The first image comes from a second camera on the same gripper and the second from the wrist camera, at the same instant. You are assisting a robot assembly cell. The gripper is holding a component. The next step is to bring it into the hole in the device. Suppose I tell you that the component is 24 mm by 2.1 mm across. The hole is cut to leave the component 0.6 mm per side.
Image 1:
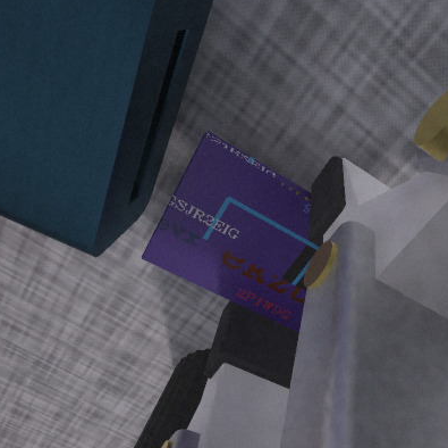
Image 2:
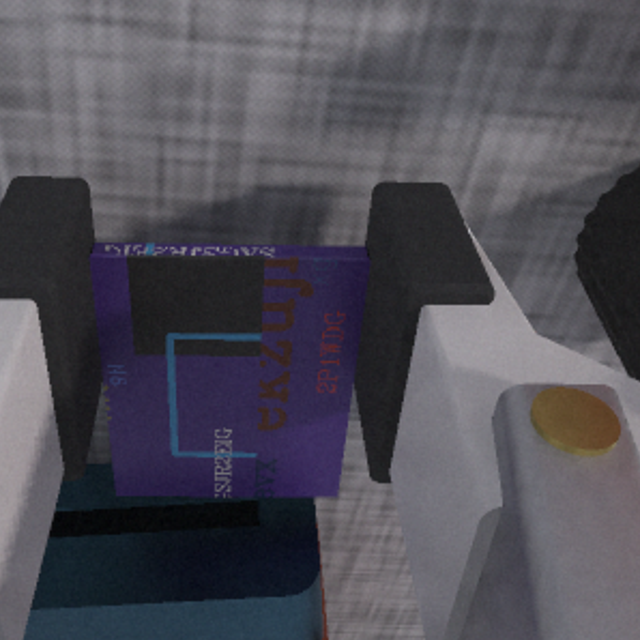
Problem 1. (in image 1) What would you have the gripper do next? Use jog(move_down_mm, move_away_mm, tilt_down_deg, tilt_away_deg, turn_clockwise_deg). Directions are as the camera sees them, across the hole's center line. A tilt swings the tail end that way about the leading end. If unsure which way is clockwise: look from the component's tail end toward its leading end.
jog(-8.4, -4.4, -3, -8, 0)
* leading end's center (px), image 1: (171, 199)
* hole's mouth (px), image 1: (156, 125)
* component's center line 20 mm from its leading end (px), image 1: (287, 260)
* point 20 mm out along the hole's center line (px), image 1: (289, 194)
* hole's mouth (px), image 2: (149, 517)
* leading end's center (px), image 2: (227, 490)
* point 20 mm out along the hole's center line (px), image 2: (116, 407)
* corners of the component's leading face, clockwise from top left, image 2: (118, 481), (335, 483), (337, 498), (116, 497)
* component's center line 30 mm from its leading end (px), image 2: (230, 268)
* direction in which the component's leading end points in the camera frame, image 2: [-0.02, 0.82, 0.57]
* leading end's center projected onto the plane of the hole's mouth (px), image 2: (231, 515)
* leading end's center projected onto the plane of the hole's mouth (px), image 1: (138, 183)
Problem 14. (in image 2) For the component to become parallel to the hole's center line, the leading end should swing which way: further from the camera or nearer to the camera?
further
